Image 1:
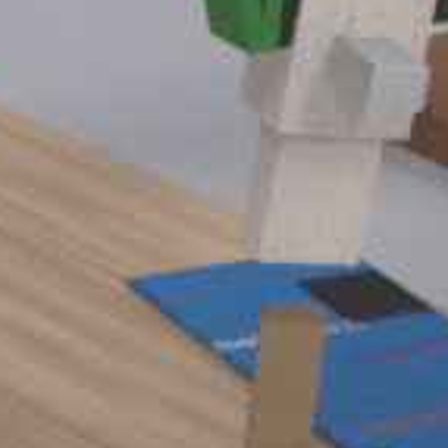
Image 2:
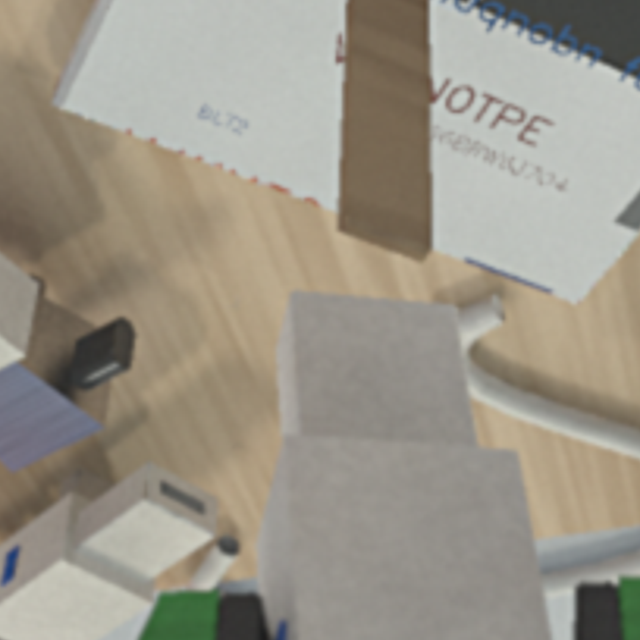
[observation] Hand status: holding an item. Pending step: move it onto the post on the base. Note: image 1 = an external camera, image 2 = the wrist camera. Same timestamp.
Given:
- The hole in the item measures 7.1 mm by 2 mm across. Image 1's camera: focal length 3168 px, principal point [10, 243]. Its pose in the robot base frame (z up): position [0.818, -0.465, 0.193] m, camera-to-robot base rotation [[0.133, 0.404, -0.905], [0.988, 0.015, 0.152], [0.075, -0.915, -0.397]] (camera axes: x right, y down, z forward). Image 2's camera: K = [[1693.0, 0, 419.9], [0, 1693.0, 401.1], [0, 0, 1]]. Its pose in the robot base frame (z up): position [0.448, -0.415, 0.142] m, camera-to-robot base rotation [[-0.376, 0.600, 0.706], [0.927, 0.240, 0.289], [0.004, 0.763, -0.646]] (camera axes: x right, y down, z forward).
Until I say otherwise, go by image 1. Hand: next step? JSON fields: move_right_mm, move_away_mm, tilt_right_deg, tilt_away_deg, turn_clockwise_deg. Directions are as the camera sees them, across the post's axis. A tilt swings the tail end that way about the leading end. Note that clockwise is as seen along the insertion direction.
{"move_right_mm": 0.3, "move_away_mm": 1.7, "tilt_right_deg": -4, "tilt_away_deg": -4, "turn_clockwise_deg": 15}
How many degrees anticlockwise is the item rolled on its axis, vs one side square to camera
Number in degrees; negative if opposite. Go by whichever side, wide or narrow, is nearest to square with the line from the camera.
+26
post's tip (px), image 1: [294, 306]
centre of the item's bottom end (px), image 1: [297, 254]
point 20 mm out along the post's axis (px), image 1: [315, 128]
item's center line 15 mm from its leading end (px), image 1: [323, 116]
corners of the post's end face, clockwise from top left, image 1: [265, 303], [321, 306], [322, 309], [266, 306]
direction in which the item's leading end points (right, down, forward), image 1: [-0.15, 0.93, 0.33]
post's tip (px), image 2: [385, 244]
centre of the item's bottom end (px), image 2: [365, 326]
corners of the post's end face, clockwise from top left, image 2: [349, 226], [425, 254], [419, 261], [344, 233]
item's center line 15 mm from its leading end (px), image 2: [384, 501]
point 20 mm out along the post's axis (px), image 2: [381, 471]
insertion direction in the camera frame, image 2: [0.00, -0.76, 0.65]
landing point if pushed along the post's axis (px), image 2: [366, 256]
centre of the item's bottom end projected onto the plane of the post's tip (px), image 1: [290, 313]
